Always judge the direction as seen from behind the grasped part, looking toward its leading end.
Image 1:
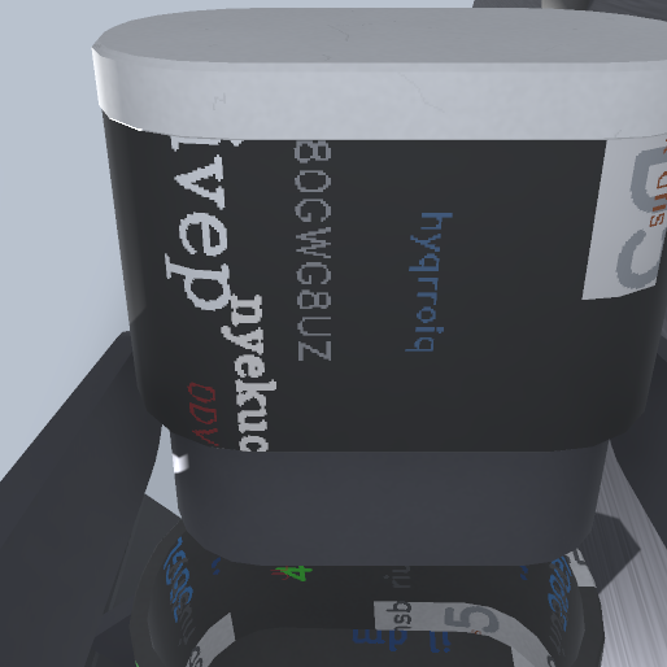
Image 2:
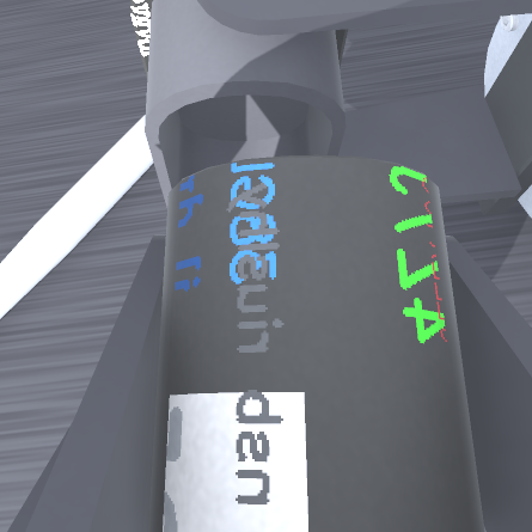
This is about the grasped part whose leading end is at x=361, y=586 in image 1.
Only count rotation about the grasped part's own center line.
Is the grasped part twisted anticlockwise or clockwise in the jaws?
anticlockwise
